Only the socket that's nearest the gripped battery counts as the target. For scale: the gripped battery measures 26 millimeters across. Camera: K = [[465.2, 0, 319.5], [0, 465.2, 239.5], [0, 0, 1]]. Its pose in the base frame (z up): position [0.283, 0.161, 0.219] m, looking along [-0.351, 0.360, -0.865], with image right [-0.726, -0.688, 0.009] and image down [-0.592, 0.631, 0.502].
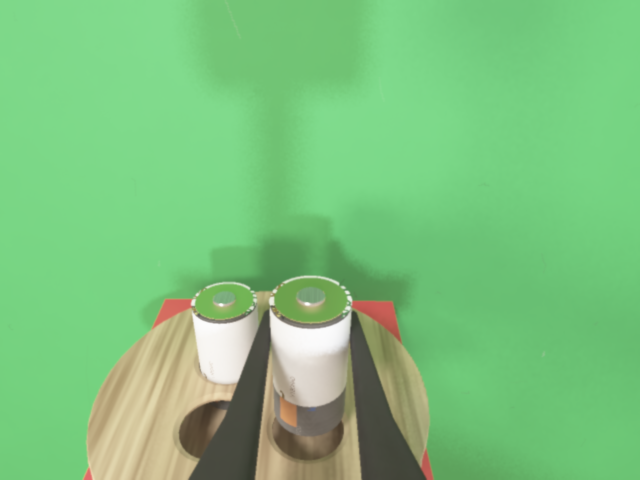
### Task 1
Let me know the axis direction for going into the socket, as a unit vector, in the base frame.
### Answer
[-0.67, 0.74, 0.00]
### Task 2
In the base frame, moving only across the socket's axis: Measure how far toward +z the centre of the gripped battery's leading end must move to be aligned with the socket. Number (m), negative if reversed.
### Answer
0.002
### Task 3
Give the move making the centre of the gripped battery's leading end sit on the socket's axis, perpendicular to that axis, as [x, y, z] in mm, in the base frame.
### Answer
[0.3, 0.2, 1.9]
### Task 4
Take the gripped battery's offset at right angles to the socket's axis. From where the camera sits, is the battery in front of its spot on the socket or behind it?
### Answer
behind
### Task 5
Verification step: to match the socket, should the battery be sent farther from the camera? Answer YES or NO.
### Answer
NO
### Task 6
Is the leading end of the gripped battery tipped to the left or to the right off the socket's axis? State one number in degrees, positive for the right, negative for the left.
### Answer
0.0
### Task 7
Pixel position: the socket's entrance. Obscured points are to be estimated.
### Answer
(308, 425)
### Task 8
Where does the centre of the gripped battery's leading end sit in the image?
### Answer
(309, 406)
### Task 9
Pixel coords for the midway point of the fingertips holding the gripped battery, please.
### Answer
(310, 314)
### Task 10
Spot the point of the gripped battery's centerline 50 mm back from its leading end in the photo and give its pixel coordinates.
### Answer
(310, 298)
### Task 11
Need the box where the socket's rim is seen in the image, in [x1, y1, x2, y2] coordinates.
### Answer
[272, 397, 344, 458]
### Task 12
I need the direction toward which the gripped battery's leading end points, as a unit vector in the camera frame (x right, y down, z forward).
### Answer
[-0.02, 0.86, 0.50]
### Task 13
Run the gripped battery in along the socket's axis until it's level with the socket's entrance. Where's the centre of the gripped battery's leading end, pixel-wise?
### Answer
(309, 421)
